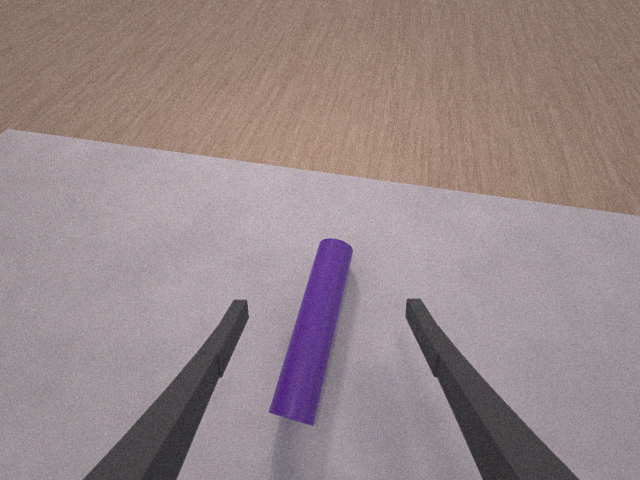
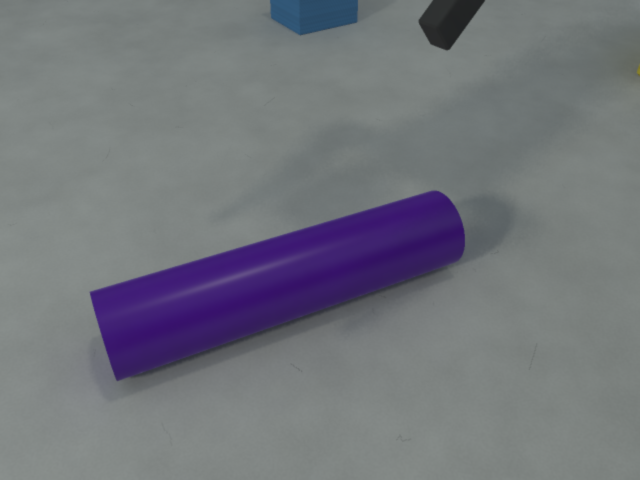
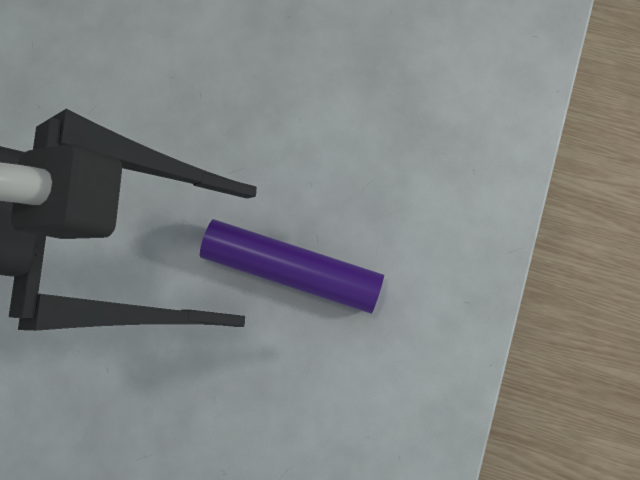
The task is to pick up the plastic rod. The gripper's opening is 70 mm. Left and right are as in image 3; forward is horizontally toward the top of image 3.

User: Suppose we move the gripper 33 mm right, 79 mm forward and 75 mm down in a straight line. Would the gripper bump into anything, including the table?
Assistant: No
